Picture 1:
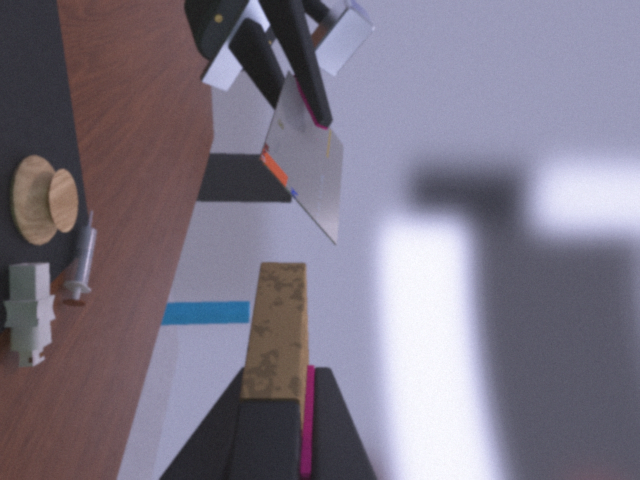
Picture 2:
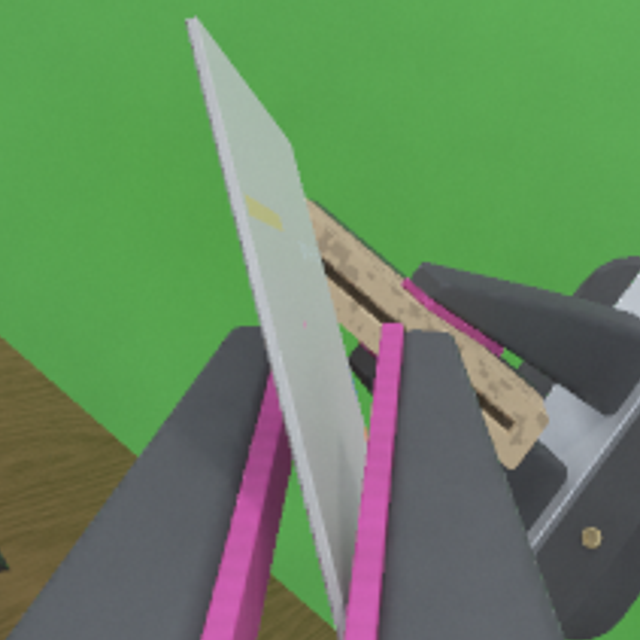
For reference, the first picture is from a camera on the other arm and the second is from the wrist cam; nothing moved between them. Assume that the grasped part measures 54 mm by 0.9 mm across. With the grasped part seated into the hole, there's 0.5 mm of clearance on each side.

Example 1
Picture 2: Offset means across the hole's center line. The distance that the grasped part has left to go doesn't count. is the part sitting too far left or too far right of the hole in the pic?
too far left
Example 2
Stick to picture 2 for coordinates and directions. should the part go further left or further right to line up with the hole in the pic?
further right
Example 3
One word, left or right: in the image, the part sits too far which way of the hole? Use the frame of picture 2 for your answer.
left
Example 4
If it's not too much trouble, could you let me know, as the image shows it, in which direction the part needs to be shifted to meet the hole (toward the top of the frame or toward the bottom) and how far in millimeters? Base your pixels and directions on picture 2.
Toward the bottom of the frame, 2 mm
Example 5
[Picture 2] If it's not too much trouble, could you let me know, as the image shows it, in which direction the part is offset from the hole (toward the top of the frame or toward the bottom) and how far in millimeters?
Toward the top of the frame, 2 mm
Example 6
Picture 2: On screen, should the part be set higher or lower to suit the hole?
lower
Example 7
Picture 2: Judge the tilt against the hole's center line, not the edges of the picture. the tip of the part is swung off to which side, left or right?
left
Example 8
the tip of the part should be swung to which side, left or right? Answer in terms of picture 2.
right
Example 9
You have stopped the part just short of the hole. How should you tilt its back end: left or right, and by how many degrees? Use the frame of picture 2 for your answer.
Left, 4°
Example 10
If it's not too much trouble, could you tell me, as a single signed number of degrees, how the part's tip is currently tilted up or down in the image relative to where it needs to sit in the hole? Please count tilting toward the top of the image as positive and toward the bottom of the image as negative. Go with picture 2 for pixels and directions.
-2°
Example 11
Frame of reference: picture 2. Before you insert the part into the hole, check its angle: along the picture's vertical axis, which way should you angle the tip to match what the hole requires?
Up
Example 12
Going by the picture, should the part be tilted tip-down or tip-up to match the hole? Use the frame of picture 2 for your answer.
tip-up
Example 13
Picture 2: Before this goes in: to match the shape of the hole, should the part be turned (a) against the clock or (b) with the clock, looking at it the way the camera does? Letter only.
a
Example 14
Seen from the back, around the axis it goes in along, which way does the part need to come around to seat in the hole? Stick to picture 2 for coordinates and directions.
Counterclockwise
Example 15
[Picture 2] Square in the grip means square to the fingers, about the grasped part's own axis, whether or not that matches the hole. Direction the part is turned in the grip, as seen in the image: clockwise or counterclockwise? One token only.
counterclockwise
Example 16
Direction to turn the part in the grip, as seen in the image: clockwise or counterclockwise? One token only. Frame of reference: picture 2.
clockwise
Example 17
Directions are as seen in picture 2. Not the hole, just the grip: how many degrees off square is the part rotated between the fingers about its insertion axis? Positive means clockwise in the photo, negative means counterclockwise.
-18°
